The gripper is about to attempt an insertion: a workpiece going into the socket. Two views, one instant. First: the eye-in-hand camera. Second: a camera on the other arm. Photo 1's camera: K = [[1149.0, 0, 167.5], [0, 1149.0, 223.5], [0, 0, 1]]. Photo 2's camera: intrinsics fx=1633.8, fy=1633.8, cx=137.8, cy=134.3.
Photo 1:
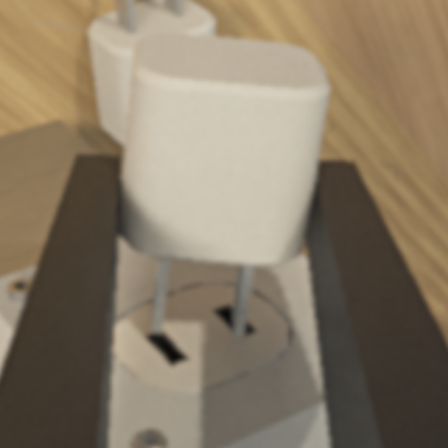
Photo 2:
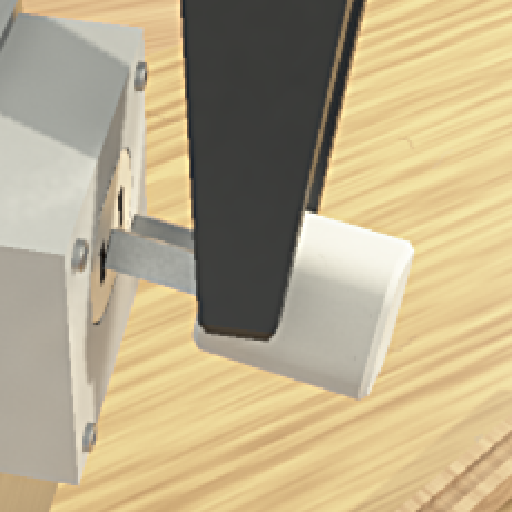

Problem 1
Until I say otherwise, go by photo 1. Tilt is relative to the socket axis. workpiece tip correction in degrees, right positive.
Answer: 5

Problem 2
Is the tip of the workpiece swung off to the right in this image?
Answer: No.

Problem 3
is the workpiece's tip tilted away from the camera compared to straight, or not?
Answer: no

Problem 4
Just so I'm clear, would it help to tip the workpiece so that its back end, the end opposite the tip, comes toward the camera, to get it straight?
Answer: Yes

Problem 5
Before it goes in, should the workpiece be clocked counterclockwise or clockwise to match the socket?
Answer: counterclockwise

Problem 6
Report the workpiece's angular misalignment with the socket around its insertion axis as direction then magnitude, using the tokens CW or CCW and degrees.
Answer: CW 32

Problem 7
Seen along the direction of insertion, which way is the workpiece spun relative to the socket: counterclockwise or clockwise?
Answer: It's spun clockwise.
